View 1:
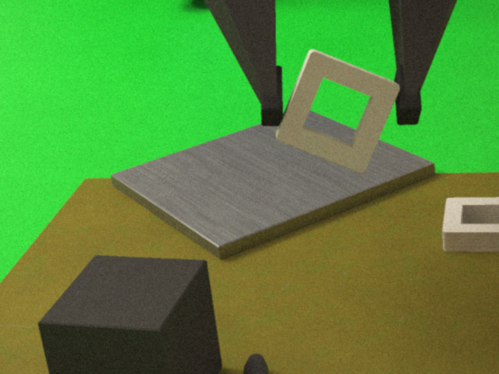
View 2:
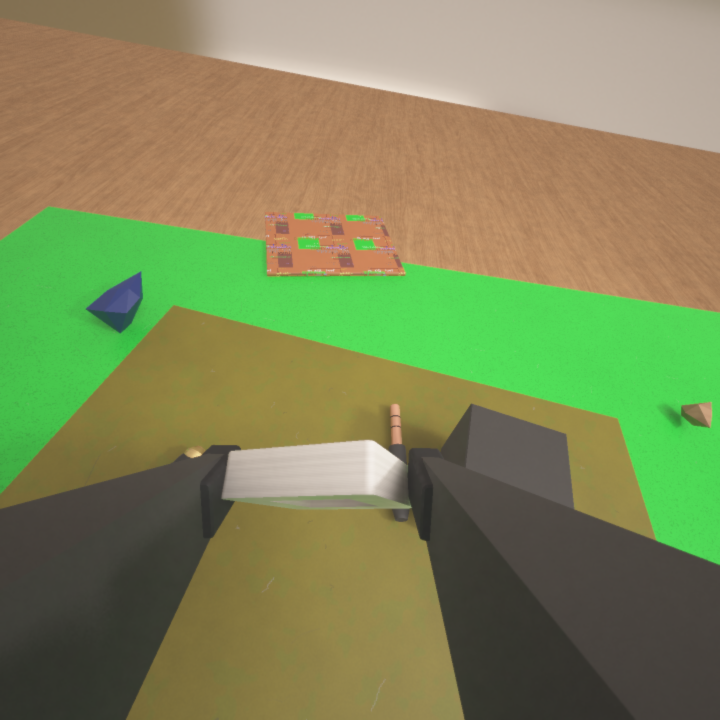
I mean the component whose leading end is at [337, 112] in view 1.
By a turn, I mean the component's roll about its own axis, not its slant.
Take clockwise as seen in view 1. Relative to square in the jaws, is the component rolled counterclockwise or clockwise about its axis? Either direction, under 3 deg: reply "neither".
Clockwise
